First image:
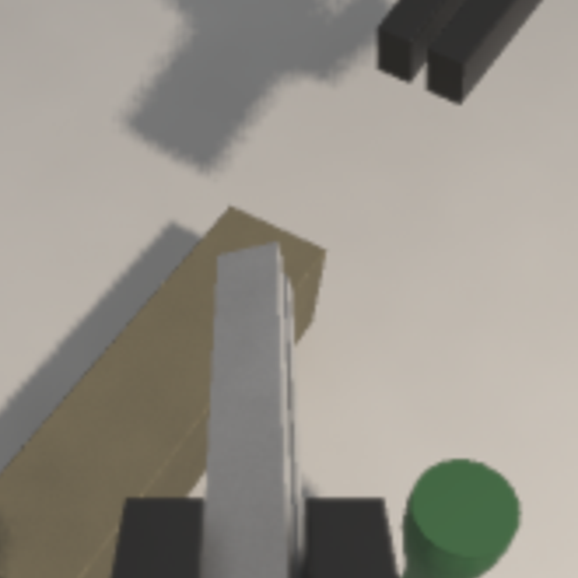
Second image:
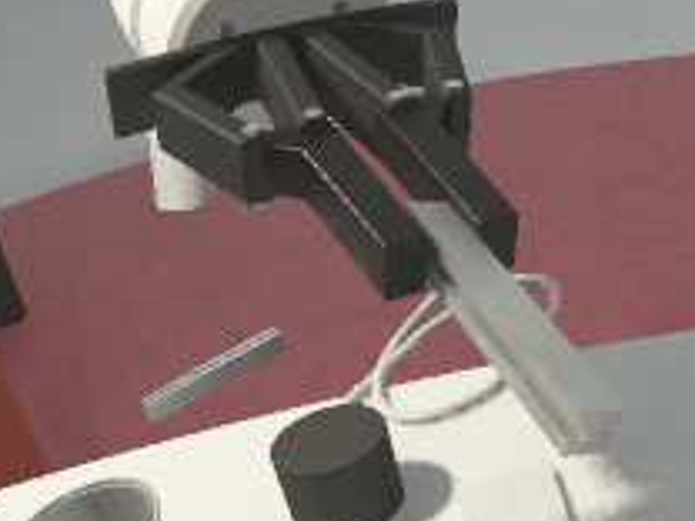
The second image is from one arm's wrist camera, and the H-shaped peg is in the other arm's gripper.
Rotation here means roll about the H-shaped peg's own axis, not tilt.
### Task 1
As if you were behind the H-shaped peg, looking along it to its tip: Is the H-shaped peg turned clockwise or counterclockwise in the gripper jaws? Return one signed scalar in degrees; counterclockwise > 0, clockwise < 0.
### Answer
15

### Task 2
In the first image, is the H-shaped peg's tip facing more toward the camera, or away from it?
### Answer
Away

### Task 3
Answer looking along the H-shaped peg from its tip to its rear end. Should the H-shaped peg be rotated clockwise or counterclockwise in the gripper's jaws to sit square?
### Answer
Counterclockwise
